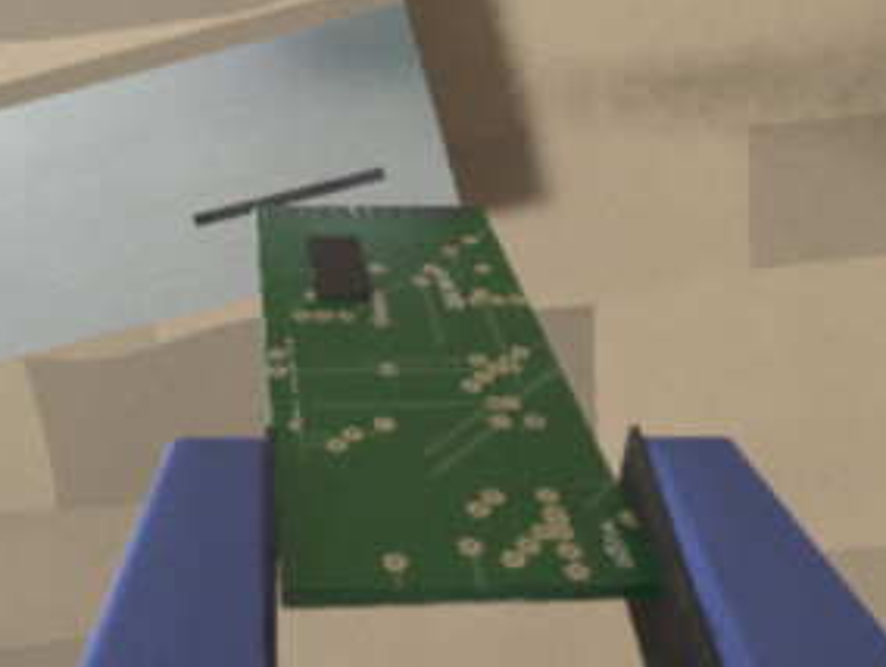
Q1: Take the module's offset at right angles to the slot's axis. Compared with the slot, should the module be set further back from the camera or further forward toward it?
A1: Further back

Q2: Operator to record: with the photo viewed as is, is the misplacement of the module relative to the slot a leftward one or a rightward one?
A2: Rightward

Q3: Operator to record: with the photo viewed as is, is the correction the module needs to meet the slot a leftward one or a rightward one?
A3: Leftward

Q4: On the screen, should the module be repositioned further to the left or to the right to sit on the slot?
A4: It should be repositioned further to the left.

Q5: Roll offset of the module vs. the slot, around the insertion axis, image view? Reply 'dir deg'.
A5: cw 18

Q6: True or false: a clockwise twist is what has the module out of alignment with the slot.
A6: True

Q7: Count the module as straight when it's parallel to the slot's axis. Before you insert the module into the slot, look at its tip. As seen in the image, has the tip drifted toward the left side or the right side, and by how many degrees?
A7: The left side, 5 degrees
